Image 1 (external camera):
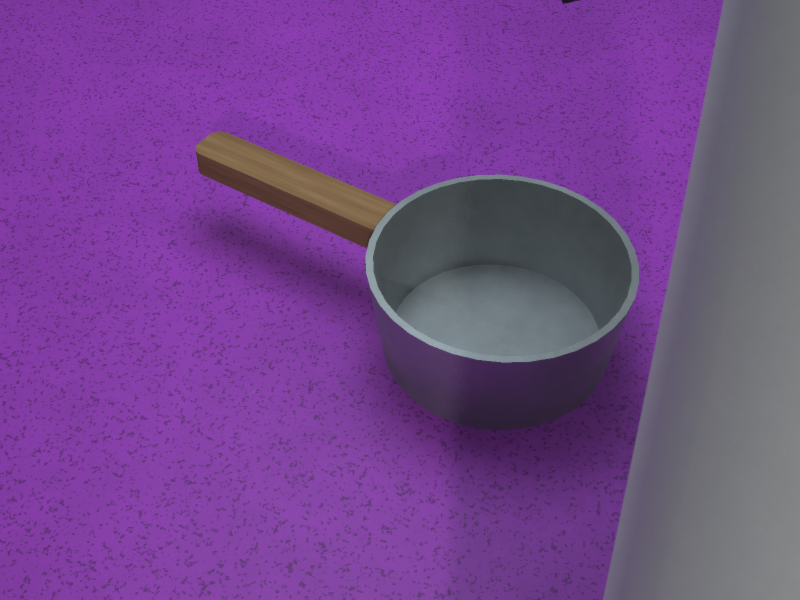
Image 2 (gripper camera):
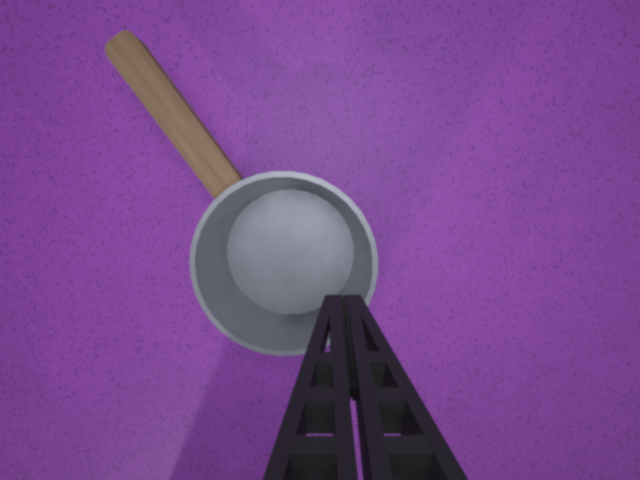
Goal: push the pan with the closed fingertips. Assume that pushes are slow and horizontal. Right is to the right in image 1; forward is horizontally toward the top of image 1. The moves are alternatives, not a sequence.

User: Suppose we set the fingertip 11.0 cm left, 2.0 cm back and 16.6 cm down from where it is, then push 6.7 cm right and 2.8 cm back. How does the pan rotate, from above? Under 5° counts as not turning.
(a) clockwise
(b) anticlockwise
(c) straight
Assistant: b

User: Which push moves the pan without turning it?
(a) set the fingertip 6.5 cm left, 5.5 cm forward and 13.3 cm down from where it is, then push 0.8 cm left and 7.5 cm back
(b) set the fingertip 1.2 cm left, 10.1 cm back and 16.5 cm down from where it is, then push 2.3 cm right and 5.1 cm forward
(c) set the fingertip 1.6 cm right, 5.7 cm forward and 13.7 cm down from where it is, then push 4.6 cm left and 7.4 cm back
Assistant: (c)

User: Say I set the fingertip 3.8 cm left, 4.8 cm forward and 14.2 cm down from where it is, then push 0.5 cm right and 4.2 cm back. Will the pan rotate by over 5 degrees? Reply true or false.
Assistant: false

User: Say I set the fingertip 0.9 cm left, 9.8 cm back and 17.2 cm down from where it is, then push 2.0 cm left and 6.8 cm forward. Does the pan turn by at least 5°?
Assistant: No

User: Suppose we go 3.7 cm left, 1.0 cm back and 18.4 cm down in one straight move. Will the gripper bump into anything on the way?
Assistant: Yes.

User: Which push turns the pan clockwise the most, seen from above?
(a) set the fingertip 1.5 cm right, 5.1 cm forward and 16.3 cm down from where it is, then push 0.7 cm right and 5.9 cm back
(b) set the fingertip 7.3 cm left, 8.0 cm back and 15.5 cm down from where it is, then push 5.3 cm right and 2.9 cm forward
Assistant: (a)
